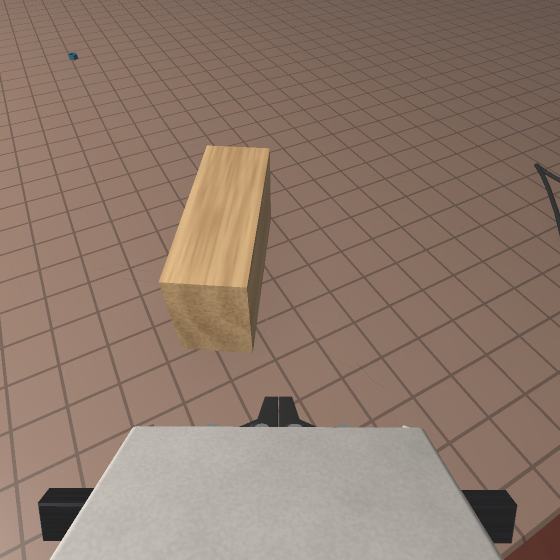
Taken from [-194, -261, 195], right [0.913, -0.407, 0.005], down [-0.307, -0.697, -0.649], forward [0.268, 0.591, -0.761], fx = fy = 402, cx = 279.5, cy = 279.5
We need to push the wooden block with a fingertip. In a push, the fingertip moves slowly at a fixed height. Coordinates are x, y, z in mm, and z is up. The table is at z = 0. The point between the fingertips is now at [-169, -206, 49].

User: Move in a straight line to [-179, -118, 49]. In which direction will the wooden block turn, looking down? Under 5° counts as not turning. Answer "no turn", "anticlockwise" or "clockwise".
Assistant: clockwise

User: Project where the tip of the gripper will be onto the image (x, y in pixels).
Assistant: [189, 259]

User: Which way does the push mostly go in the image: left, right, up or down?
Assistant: up

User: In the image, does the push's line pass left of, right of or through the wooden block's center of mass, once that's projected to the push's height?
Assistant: Left of it

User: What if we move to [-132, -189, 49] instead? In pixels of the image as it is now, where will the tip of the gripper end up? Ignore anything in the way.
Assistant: [342, 338]

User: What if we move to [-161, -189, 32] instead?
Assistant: [280, 382]

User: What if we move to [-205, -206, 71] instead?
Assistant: [172, 425]
